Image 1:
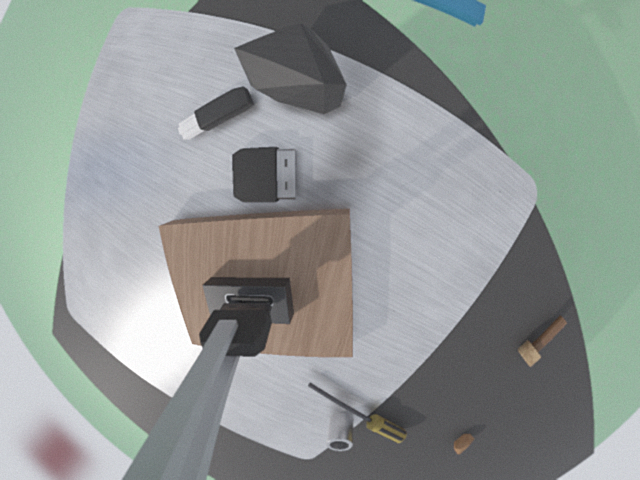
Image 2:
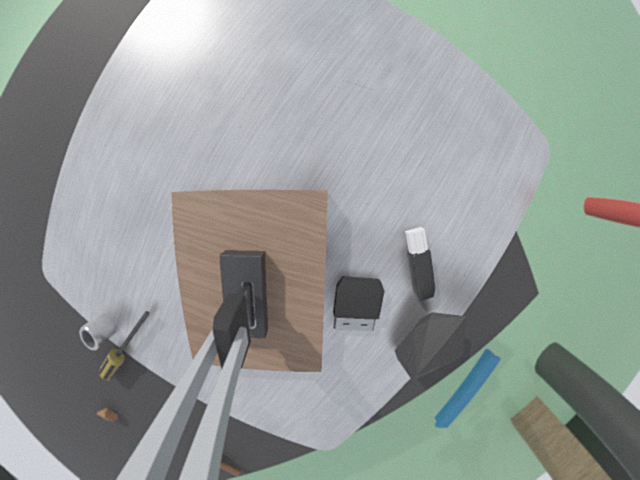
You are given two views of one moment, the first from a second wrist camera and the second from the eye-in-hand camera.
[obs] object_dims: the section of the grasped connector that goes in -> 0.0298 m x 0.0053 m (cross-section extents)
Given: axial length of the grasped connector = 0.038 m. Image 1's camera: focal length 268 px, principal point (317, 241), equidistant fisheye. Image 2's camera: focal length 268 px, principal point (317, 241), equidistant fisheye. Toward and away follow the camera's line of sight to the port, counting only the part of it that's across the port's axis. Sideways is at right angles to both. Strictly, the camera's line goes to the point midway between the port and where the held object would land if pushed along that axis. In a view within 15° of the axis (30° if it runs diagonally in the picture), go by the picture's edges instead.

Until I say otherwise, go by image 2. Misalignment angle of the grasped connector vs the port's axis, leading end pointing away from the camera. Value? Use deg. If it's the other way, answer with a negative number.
-7
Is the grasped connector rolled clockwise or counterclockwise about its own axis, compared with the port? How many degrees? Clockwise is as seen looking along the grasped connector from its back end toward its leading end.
0°
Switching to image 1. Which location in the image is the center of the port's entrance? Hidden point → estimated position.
(248, 300)
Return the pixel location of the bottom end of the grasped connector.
(246, 306)
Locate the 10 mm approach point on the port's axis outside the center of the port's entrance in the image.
(242, 308)
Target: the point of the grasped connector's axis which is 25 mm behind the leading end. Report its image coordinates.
(235, 332)
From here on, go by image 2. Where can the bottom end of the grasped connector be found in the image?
(244, 308)
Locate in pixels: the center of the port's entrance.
(248, 305)
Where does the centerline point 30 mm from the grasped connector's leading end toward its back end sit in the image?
(229, 341)
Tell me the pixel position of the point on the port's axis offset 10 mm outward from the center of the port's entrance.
(245, 312)
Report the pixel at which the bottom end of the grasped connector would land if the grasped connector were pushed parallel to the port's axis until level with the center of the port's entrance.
(246, 305)
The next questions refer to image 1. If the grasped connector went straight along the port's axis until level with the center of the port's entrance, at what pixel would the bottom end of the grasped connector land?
(249, 302)
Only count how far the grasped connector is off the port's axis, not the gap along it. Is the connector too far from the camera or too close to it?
Too far from the camera, by 1.3 mm.
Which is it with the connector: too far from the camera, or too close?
Too far from the camera, 1.3 mm.
